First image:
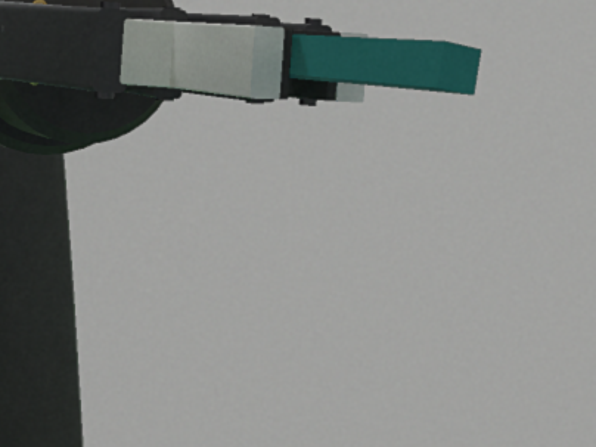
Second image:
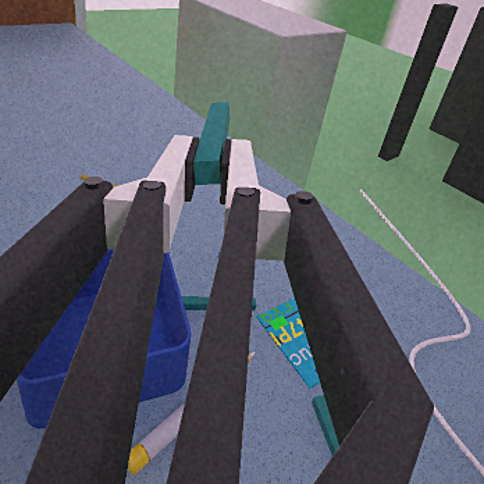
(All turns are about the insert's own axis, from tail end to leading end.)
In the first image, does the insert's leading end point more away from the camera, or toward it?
Toward
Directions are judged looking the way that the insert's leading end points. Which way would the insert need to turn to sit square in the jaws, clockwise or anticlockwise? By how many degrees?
Clockwise, 7°
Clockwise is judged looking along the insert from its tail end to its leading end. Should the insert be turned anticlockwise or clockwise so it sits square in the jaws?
Clockwise
